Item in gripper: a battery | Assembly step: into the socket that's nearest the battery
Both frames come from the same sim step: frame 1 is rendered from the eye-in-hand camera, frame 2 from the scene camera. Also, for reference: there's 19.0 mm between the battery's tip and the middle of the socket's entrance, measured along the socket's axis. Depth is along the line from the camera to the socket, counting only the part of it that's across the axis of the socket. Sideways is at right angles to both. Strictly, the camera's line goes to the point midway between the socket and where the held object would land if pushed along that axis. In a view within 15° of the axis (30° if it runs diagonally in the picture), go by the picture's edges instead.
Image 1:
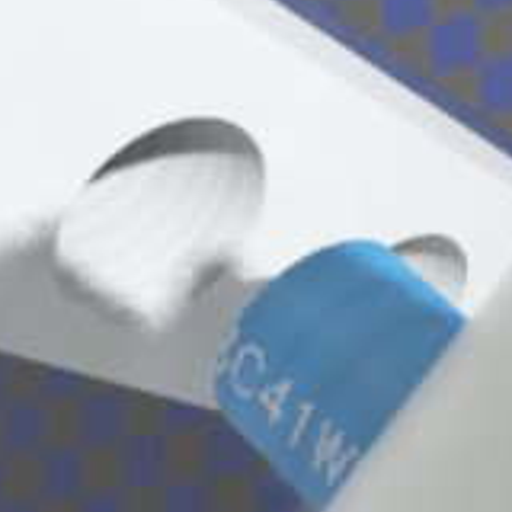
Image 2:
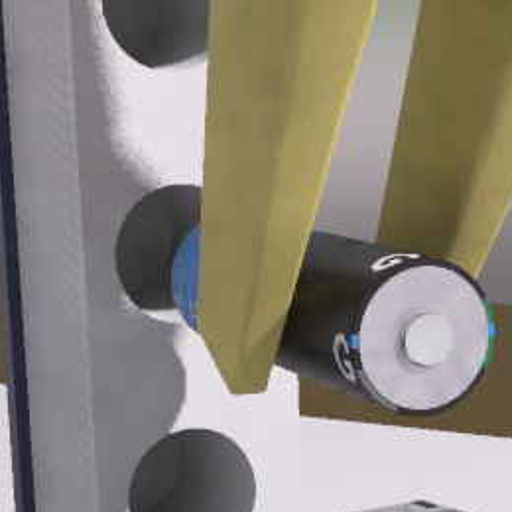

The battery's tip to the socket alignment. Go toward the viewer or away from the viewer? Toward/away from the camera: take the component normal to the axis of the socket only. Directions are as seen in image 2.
Toward

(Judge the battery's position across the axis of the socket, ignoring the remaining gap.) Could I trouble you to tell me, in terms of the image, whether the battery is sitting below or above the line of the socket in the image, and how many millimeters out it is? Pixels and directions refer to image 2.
Below, 1.4 mm

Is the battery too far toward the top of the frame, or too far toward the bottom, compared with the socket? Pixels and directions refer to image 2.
Too far toward the bottom
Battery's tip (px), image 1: (310, 334)
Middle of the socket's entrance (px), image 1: (164, 224)
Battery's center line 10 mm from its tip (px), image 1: (379, 401)
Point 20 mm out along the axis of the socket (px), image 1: (295, 348)
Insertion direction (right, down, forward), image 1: [-0.68, -0.59, 0.44]
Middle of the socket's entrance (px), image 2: (182, 254)
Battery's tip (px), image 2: (232, 278)
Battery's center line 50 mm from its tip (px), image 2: (361, 318)
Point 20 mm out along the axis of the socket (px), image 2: (226, 267)
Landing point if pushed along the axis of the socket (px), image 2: (190, 265)
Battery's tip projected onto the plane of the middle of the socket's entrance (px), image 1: (186, 218)

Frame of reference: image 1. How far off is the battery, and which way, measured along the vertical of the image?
1.8 mm toward the top

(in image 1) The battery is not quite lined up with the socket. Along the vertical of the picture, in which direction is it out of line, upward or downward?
Upward
